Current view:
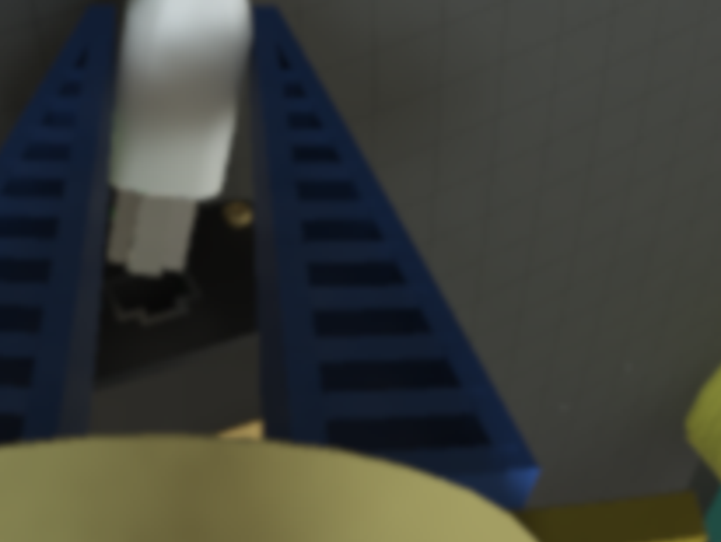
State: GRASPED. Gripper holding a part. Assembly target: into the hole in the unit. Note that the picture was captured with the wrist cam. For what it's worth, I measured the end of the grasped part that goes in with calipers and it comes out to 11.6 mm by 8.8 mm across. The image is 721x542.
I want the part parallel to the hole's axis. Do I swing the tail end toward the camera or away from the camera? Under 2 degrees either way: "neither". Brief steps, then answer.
If it were straight, the part would be seen about 45° from end-on
It's seen about 57° from end-on
Its tail end leans 57 - 45 = 12° away from the camera, so its tip points toward the camera
=> Toward
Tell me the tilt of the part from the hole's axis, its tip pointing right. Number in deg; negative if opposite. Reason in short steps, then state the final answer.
Tip at [144, 254]
30 mm back along its center line: [177, 85]
If it were straight, that would be at [143, 106]
The difference has a component of 34.2 px right
At about 6.95 px/mm, that's 34.2 / 6.95 = 4.9 mm
Its tail end leans asin(4.9 / 30) = 9° that way, so its tip points left
=> -9
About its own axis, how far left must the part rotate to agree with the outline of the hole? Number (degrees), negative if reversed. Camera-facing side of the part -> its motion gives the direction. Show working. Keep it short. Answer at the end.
Across its tip, its midline runs from [108, 249] to [181, 259]
Matched to the hole, that would run from [110, 257] to [178, 251]
So it's rolled about 23° left
=> -23
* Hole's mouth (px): [150, 289]
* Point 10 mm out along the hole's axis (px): [150, 246]
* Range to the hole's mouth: 19.1 cm
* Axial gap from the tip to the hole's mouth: 8.4 mm
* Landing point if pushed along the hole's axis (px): [144, 290]
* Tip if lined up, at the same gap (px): [150, 253]
